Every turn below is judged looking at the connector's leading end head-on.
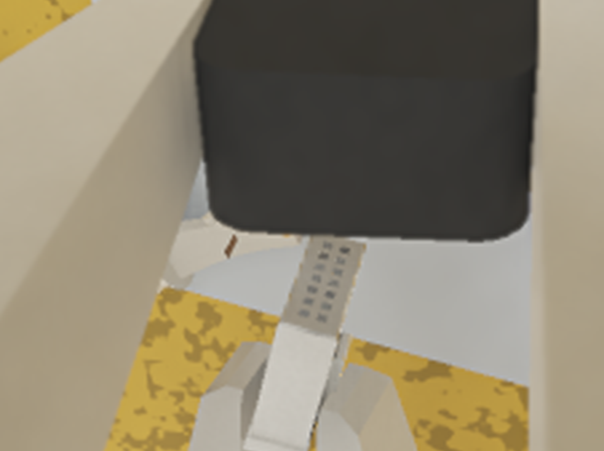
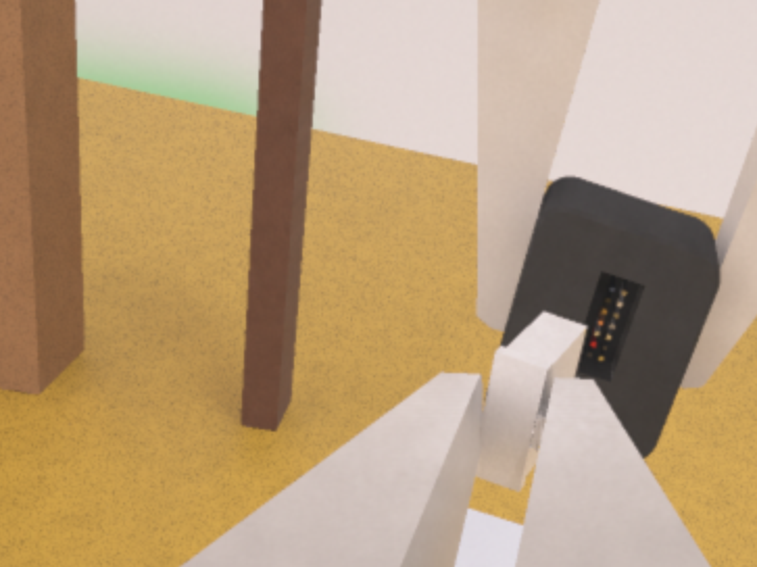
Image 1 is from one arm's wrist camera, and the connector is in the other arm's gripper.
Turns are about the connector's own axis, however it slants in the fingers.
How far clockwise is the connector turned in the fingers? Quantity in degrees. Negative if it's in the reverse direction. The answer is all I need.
-12

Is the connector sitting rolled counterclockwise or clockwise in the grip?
Counterclockwise
